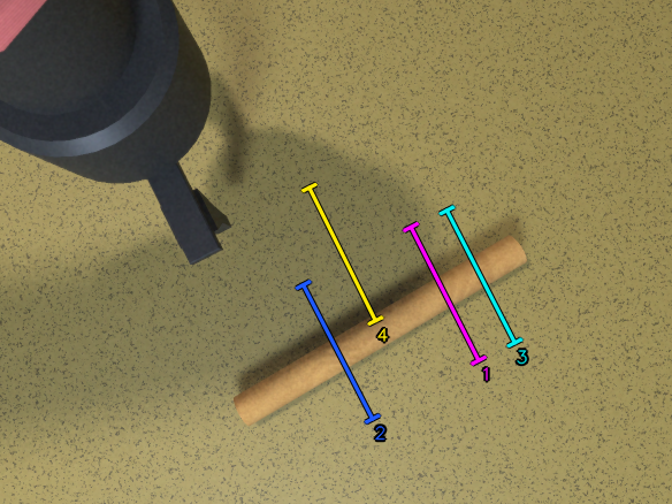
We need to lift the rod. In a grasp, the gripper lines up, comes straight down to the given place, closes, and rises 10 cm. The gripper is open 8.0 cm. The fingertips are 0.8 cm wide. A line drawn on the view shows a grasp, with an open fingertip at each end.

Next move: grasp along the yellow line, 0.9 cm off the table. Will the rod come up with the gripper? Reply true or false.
false
